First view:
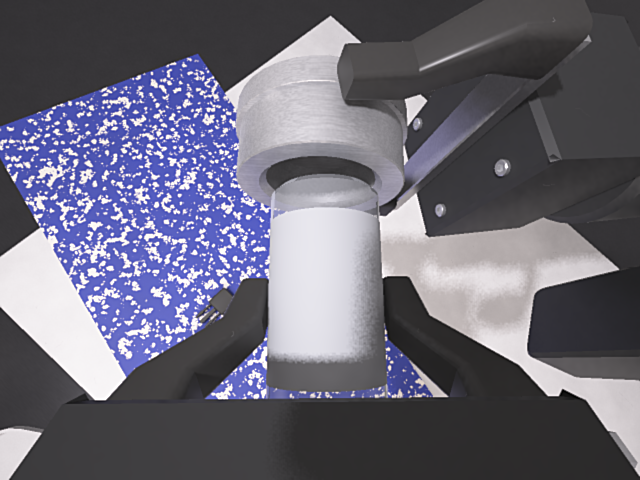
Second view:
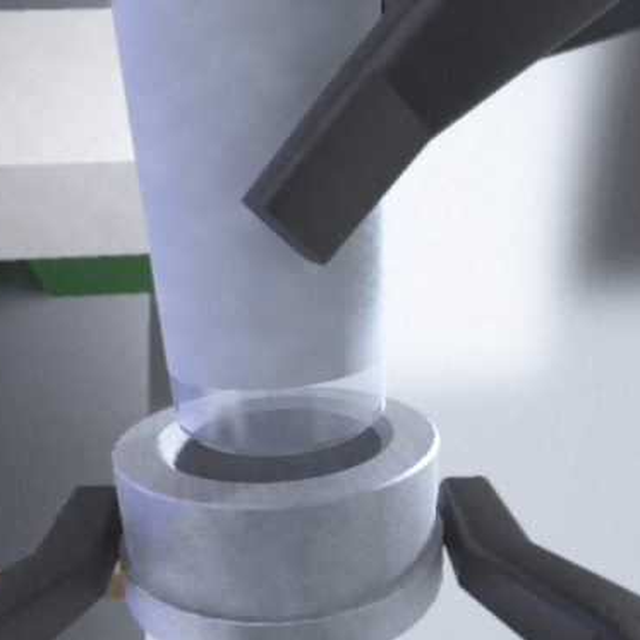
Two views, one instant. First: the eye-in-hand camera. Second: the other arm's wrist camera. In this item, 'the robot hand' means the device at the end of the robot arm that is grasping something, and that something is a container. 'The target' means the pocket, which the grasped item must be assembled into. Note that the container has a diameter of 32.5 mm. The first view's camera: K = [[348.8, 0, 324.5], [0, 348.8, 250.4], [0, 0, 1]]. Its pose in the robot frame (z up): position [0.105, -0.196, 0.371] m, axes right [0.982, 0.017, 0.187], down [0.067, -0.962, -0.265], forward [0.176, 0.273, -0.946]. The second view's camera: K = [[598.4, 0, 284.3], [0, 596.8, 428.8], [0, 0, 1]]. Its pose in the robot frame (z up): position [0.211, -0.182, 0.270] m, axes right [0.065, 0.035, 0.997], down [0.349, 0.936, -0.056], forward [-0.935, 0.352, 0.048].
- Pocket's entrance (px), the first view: (320, 187)
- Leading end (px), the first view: (324, 194)
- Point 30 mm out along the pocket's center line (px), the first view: (318, 282)
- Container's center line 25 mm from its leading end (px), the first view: (325, 274)
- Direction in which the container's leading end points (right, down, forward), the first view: [-0.01, -0.97, 0.23]
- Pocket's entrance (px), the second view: (274, 431)
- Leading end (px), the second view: (281, 417)
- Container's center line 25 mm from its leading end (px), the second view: (267, 254)
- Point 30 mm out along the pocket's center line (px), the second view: (261, 237)
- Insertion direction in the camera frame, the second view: [0.06, 0.93, 0.35]
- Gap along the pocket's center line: 2.8 mm
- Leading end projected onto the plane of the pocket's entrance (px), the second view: (282, 433)
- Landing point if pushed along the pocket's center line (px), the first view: (325, 185)
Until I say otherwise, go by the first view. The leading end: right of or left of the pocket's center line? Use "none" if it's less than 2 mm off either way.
none
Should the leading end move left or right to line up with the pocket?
Left
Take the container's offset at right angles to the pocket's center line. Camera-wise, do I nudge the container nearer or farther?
farther
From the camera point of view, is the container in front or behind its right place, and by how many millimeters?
In front, 1.0 mm
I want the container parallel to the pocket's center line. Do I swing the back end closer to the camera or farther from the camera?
Closer
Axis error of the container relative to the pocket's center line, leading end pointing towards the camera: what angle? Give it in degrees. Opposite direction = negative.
2
